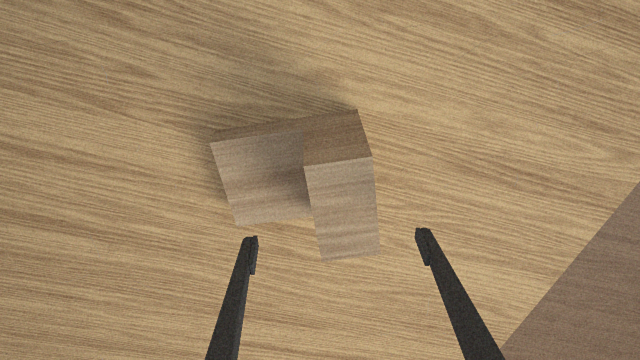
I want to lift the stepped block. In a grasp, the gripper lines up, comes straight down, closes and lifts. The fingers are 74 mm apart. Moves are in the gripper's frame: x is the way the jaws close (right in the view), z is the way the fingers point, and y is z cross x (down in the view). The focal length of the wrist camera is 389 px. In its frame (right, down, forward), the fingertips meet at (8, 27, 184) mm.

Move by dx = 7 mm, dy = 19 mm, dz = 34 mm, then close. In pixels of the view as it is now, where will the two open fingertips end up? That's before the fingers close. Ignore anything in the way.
(280, 225) and (409, 219)

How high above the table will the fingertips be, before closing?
35 mm

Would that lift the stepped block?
Yes.

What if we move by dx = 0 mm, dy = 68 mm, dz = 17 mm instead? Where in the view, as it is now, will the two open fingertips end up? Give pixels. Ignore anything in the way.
(274, 310) and (397, 303)

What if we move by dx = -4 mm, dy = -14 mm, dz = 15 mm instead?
(249, 199) and (401, 192)
